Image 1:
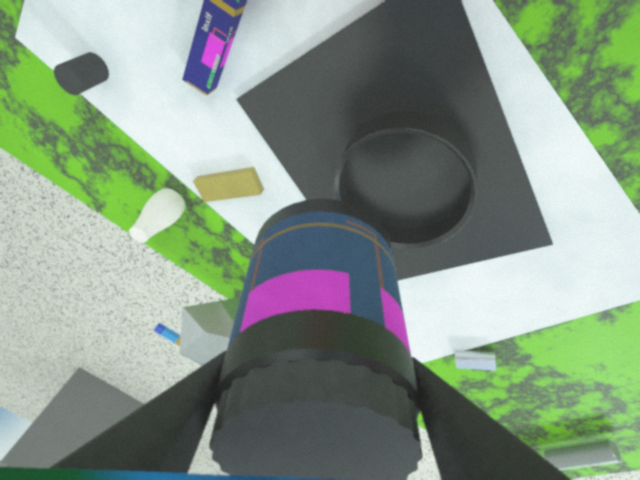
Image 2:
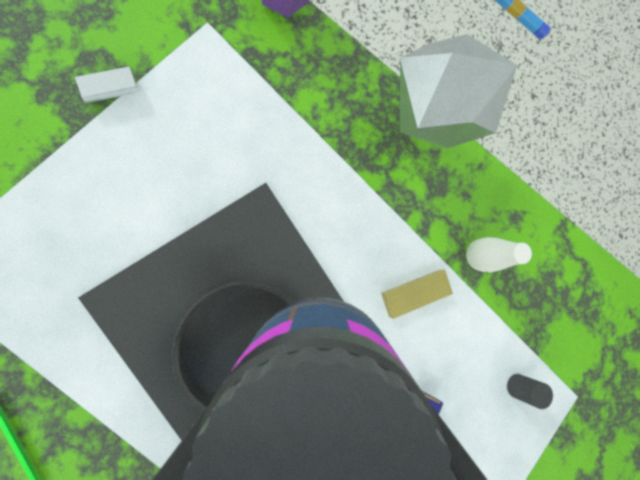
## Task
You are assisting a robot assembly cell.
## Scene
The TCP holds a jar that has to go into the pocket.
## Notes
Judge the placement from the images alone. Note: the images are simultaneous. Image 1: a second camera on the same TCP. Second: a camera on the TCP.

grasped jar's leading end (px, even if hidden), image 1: (322, 254)
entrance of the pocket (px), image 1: (401, 195)
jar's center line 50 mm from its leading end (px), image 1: (319, 339)
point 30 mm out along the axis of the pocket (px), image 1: (393, 228)
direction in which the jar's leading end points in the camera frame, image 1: [0.03, -0.61, 0.79]
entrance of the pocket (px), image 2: (245, 351)
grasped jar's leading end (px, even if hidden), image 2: (319, 367)
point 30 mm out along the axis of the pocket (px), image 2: (249, 364)
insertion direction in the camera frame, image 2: [-0.25, 0.06, 0.97]
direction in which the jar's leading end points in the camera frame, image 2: [0.00, 0.01, 1.00]
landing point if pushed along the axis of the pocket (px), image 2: (296, 344)
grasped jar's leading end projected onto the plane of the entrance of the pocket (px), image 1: (349, 191)
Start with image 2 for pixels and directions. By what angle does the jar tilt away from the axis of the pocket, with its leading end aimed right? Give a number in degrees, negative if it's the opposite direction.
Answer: +14.4
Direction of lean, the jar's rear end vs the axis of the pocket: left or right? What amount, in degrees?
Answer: left, 14.4°
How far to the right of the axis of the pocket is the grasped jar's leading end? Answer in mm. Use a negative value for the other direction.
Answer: +29.7
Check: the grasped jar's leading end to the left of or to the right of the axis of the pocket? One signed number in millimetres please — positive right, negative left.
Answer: +29.7
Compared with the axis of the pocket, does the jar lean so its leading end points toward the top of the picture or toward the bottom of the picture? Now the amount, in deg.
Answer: up, 3.4°
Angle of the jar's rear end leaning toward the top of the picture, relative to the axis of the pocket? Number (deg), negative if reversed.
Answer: -3.4
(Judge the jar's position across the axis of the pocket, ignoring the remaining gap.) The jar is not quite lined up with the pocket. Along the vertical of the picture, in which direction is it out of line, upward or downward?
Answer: Upward
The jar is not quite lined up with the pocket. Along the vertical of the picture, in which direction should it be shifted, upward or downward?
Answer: Downward
